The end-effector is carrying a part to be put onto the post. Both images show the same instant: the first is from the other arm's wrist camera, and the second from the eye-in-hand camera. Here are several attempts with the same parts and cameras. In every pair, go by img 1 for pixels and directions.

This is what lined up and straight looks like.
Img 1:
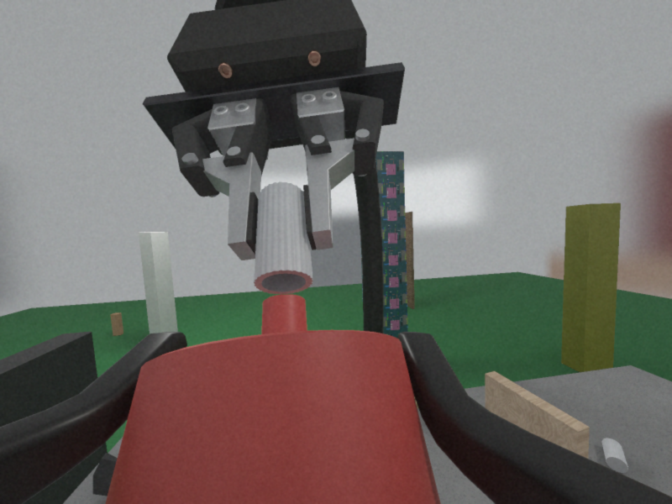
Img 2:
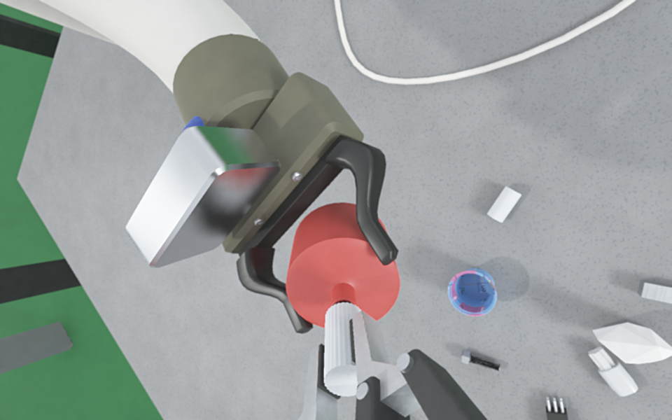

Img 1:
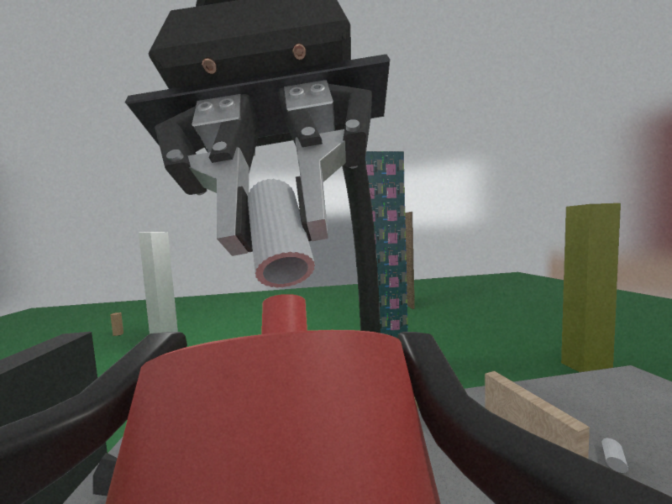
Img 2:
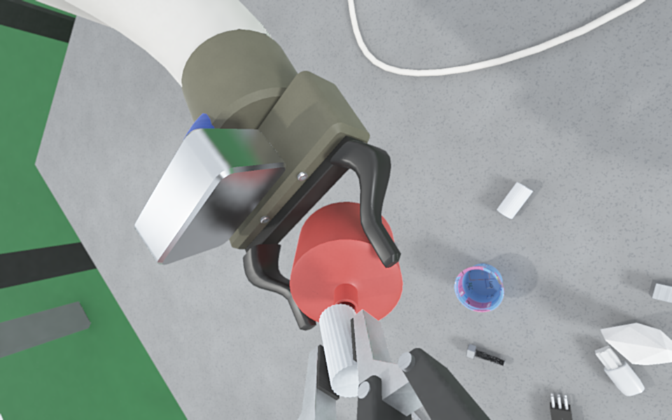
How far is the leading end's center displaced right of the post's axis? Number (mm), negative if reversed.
0.6

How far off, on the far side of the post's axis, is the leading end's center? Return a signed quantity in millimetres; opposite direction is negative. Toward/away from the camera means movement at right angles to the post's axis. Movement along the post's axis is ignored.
-3.4

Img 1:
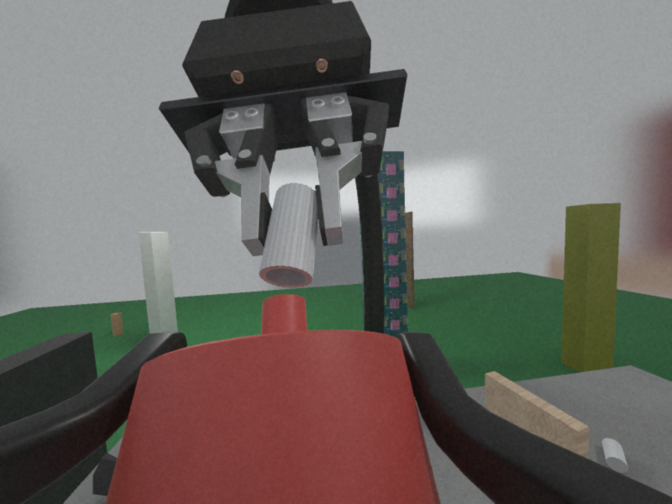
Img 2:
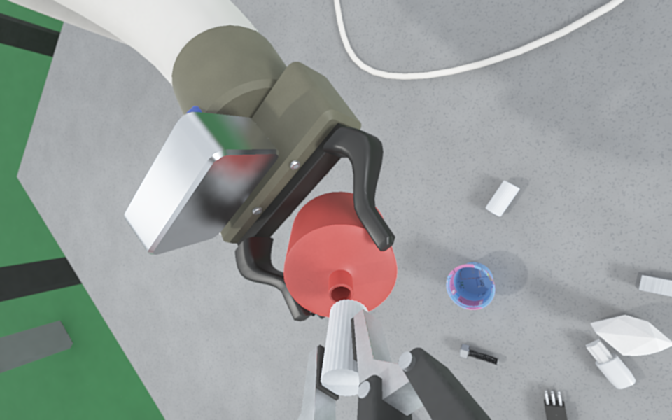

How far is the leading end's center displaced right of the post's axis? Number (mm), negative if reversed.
0.6

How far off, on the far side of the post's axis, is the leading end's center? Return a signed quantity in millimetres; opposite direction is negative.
3.9

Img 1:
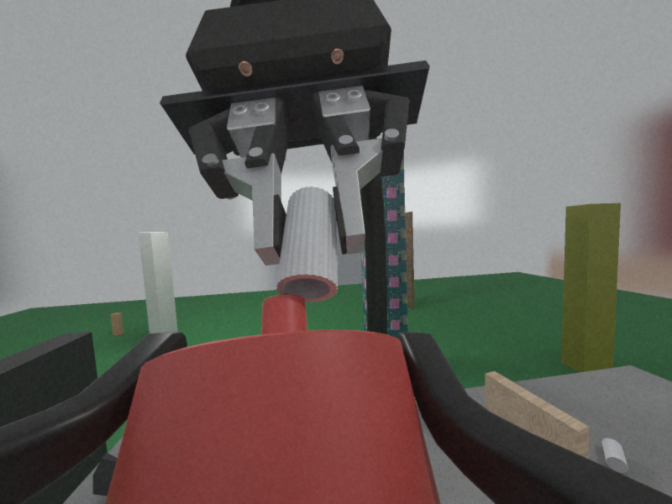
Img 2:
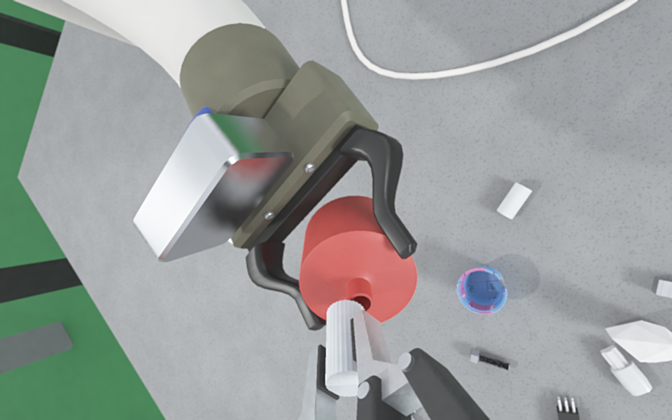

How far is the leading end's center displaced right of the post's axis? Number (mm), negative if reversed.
5.8

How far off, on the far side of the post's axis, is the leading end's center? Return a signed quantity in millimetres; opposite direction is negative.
-3.3
